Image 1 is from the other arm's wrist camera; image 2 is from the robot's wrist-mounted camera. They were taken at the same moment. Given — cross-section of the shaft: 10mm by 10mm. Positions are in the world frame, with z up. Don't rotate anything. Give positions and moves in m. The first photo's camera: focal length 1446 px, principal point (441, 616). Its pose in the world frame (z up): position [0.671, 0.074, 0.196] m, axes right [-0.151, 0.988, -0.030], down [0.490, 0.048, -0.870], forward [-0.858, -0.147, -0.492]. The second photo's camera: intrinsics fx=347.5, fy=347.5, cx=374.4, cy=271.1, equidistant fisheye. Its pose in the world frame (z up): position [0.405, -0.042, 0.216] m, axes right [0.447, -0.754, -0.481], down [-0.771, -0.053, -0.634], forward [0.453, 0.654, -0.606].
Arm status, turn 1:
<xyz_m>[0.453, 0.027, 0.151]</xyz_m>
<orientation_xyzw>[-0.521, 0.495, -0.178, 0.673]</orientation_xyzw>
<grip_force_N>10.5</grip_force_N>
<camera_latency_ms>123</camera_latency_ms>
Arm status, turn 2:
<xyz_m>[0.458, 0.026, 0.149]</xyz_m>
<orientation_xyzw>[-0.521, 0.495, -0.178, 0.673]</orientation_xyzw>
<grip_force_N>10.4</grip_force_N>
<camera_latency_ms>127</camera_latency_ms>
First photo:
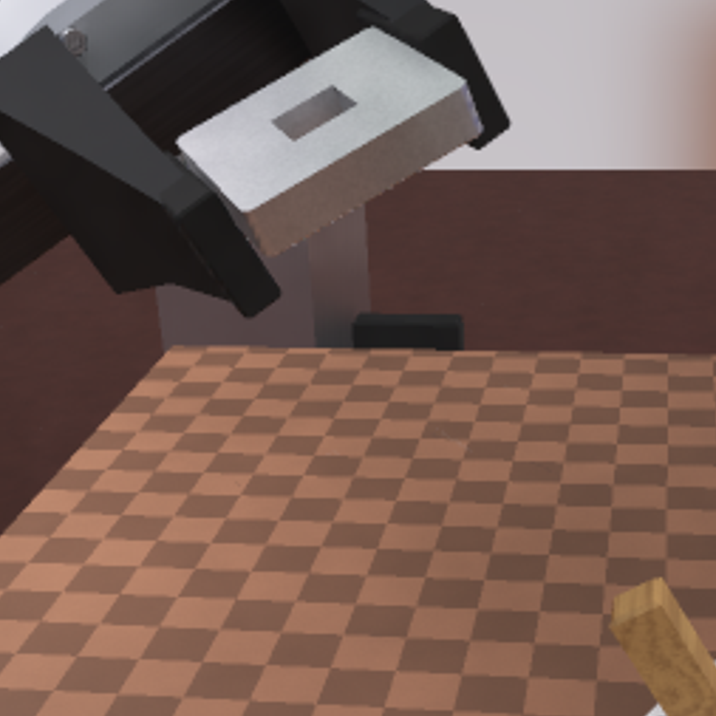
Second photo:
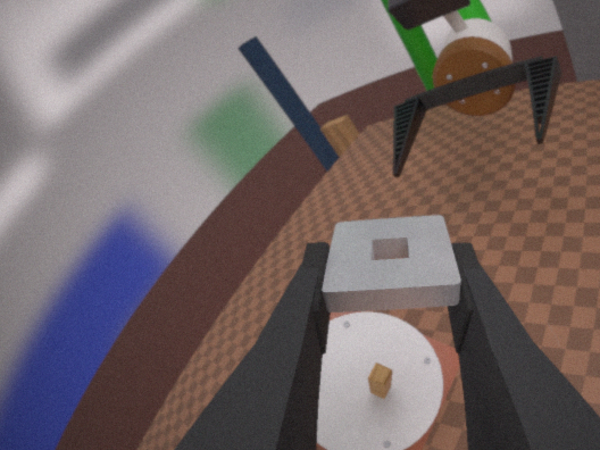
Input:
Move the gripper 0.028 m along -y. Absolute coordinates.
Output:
[0.458, -0.002, 0.149]
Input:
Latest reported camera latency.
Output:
127 ms
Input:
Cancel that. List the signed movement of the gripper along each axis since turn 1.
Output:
[0.005, -0.001, -0.002]
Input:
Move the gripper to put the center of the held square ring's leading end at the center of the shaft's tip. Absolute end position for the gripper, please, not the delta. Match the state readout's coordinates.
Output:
[0.448, 0.073, 0.071]
